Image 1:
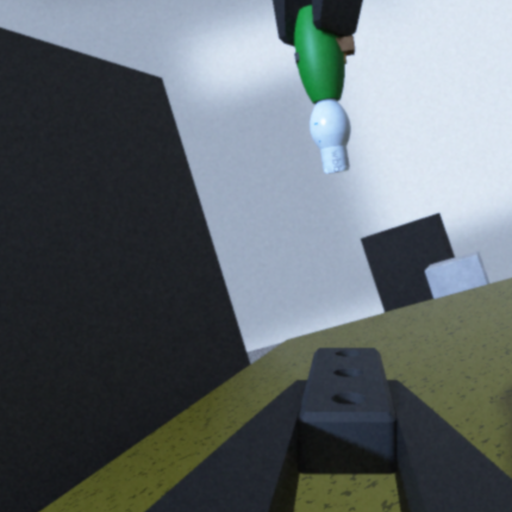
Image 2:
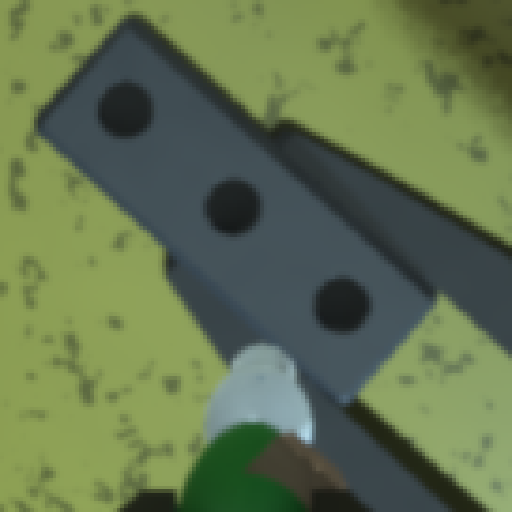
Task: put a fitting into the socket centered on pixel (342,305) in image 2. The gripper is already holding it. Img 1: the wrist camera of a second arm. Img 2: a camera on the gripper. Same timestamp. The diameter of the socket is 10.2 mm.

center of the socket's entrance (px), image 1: (348, 398)
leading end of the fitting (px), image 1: (337, 172)
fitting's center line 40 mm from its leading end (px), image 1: (319, 54)
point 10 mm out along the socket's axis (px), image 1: (348, 364)
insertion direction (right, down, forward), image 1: [0.00, 1.00, -0.04]
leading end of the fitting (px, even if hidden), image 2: (263, 372)
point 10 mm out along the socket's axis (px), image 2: (345, 319)
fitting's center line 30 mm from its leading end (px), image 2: (251, 482)
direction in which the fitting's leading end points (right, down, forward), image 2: [0.07, -0.12, 0.99]
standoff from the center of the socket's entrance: 69.4 mm
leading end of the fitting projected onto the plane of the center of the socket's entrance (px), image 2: (259, 258)
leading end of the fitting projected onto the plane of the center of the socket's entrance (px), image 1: (337, 380)

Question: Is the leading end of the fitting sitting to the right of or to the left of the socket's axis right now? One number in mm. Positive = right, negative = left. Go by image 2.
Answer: -14.9

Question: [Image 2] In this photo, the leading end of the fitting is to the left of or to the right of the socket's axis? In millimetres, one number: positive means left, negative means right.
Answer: 14.9

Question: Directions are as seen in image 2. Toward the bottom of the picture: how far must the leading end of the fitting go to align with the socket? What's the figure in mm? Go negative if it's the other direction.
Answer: 8.3

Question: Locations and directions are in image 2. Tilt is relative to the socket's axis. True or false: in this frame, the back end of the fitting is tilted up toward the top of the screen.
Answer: False

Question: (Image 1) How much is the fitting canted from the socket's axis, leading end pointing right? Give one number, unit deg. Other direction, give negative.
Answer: 8

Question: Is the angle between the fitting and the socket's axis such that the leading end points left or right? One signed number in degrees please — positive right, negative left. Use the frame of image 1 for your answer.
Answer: 8
